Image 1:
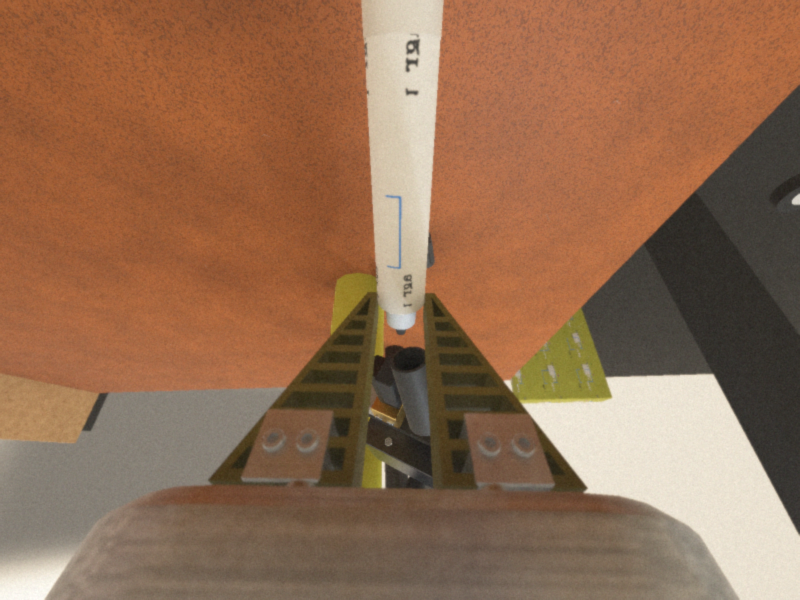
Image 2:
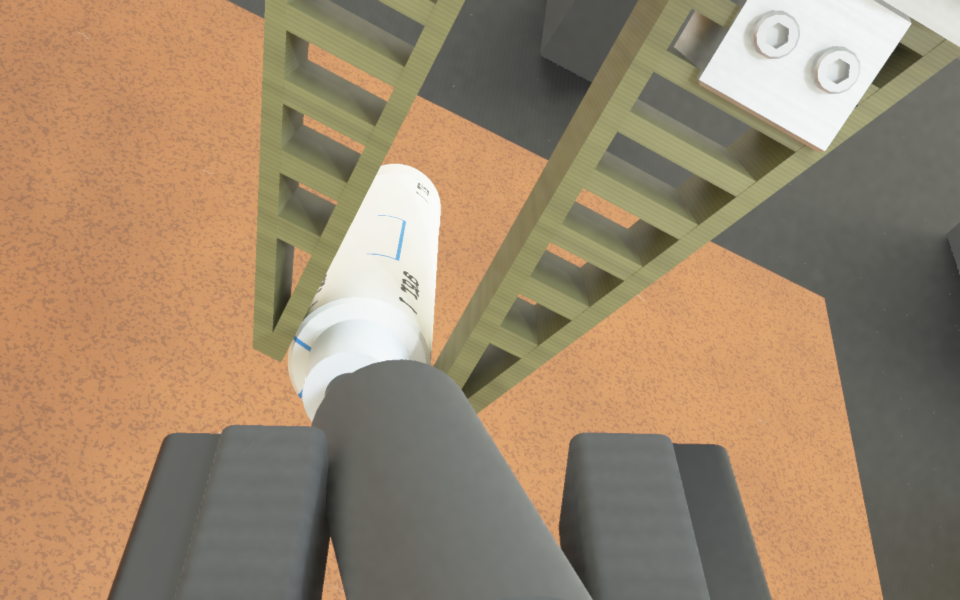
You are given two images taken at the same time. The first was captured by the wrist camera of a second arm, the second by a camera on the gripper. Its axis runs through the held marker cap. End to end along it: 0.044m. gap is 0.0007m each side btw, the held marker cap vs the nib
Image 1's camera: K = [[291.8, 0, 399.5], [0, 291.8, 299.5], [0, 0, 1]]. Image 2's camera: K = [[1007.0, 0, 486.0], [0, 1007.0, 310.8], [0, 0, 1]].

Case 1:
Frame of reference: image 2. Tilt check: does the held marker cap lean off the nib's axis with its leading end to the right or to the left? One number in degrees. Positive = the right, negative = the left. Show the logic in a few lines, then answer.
Leading end at (392, 435)
20 mm back along its center line: (432, 530)
If it were straight, that would be at (379, 532)
The difference has a component of 51.9 px to the right
At about 10.84 px/mm, that's 51.9 / 10.84 = 4.8 mm
Its back end leans asin(4.8 / 20) = 14° that way, so its leading end points to the left
=> -14
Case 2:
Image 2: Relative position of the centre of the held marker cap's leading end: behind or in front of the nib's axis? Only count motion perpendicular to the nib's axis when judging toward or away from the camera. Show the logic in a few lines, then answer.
Image 2: leading end at (392, 435), nib at (346, 421)
Image 1: leading end at (409, 358), nib at (400, 332)
Let g be the gap along the axis, d the offset away from image 2's camera, and s the offset to the right in image 2
s ≈ 5.5 mm
In image 2 it looks 0.4 mm out along the axis: 0.44 g + 0.9 d - 0.04 s = 0.4
In image 1 it looks 12.3 mm out along the axis: 0.75 g - 0.63 d + 0.2 s = 12.3
Solving: g = 11.0 mm, d = -4.7 mm
=> In front
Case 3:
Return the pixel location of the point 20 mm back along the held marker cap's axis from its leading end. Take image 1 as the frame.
(417, 389)
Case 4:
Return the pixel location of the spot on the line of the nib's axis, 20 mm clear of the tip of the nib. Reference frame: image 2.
(326, 505)
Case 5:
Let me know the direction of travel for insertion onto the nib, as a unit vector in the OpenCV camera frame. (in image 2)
[-0.03, -0.33, 0.94]
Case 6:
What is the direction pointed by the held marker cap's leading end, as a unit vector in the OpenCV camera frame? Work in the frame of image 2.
[-0.27, -0.33, 0.90]
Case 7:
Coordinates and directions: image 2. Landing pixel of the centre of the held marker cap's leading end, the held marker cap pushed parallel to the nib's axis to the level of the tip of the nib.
(397, 394)
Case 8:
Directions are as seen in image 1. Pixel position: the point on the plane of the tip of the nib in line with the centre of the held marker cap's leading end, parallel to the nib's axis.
(409, 341)
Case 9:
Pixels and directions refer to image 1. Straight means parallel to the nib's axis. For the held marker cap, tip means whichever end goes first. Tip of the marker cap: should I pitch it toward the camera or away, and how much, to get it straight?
Toward, 6°
